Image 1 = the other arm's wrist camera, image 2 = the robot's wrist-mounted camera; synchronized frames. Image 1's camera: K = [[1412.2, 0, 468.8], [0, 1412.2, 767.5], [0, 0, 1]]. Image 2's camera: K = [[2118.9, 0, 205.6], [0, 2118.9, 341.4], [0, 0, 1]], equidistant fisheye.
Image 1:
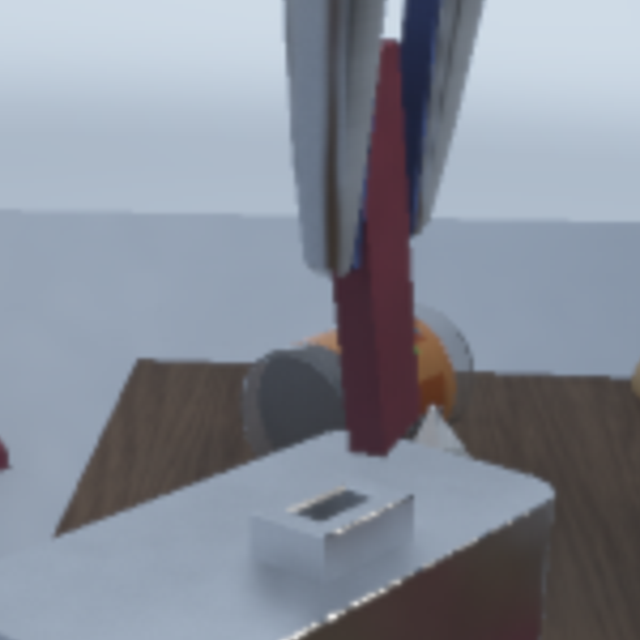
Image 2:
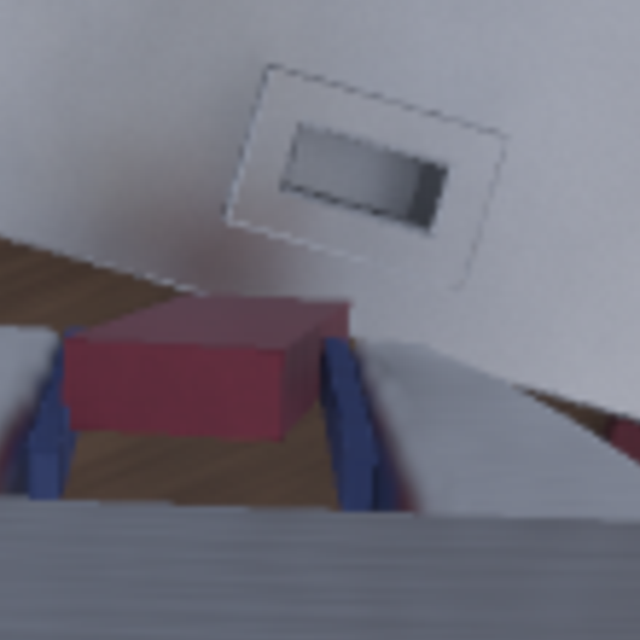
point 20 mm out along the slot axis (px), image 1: (334, 400)
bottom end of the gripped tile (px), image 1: (385, 434)
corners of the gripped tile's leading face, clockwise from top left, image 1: (385, 410), (421, 415), (385, 458), (348, 453)
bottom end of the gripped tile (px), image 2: (269, 329)
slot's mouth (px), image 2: (368, 178)
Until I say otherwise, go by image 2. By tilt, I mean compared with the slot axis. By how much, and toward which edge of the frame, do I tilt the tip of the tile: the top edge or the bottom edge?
2.2° toward the top edge
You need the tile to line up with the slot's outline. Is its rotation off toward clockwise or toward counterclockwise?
It's off toward counterclockwise.
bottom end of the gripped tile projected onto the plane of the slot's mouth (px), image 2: (260, 310)
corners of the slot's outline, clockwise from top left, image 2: (304, 124), (450, 168), (431, 231), (285, 188)
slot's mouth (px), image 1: (333, 502)
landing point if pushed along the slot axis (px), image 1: (383, 538)
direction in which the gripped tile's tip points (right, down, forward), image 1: [0.03, 0.76, 0.65]
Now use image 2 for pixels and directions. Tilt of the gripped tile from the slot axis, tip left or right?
right
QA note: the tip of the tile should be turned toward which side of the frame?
Left
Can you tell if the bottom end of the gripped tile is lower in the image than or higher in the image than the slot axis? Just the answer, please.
lower
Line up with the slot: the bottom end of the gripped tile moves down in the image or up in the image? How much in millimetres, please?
15 mm up
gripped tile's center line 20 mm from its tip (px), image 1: (376, 324)
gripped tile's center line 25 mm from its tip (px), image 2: (236, 349)
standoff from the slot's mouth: 20 mm
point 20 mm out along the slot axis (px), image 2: (387, 186)
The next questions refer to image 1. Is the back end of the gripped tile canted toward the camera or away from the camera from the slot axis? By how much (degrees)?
8.2° toward
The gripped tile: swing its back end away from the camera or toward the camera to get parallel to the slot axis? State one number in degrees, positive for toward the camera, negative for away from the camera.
-8.2
